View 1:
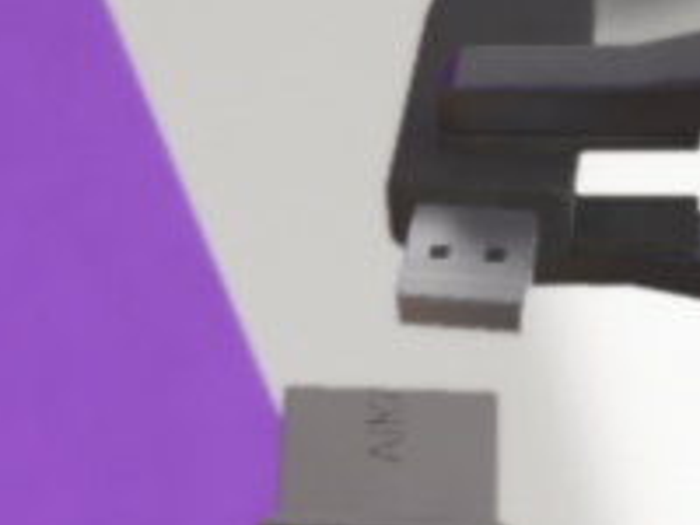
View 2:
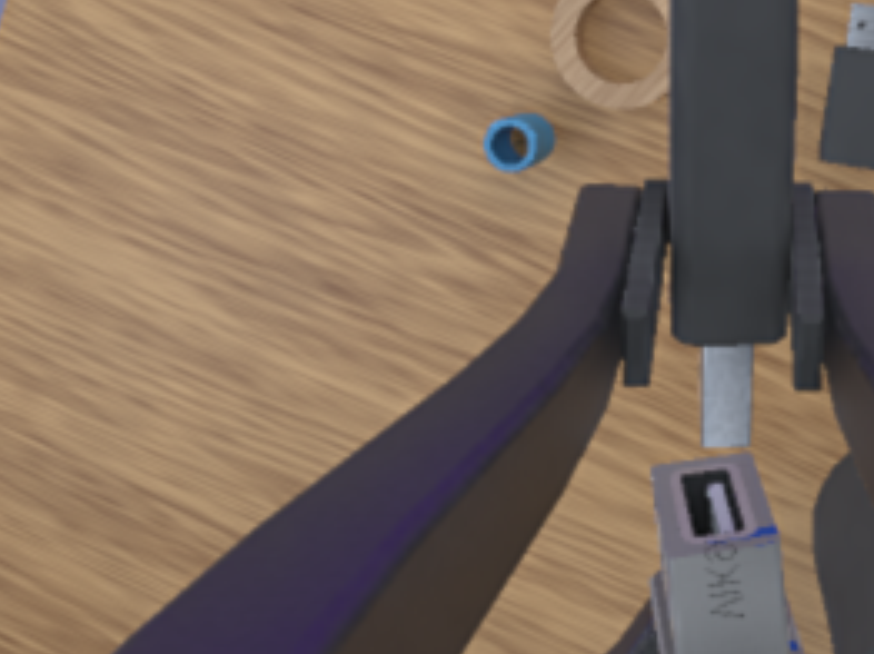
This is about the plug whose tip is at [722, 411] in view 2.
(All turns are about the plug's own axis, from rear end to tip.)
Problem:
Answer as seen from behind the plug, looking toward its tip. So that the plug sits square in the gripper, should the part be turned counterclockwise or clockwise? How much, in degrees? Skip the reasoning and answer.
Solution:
4 degrees clockwise
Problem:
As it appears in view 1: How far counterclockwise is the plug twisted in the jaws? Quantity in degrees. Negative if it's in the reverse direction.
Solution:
-4
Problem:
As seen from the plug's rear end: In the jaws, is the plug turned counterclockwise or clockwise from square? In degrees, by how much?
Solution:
4 degrees counterclockwise
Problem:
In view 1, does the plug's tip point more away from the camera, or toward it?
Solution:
Toward
